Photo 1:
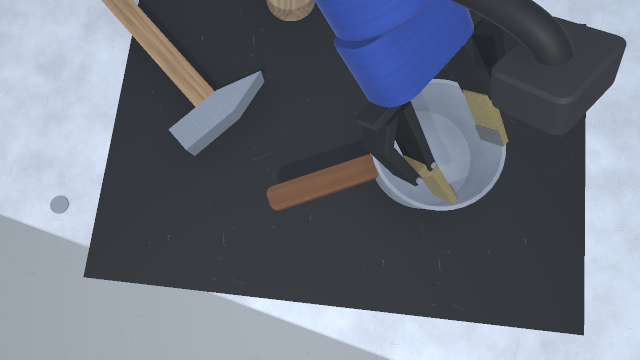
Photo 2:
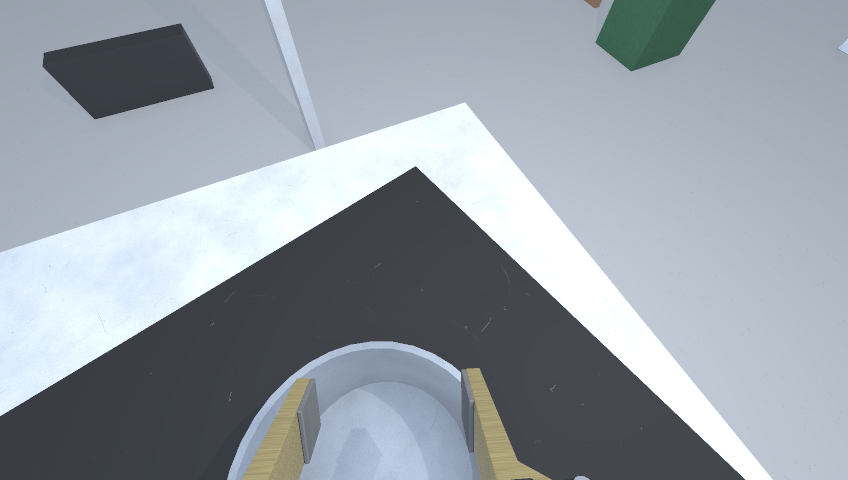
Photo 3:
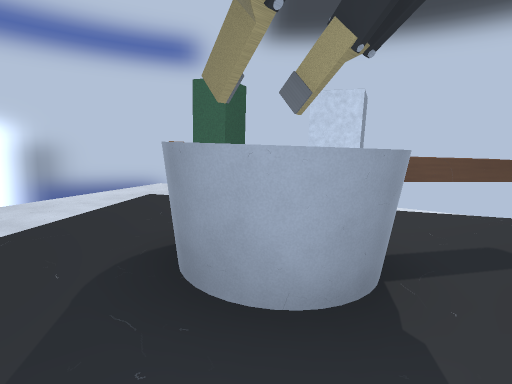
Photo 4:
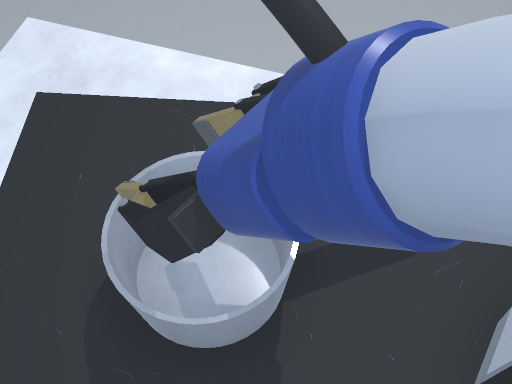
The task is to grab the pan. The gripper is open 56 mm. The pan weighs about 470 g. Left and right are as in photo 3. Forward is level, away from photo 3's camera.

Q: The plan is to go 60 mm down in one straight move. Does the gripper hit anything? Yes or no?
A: Yes
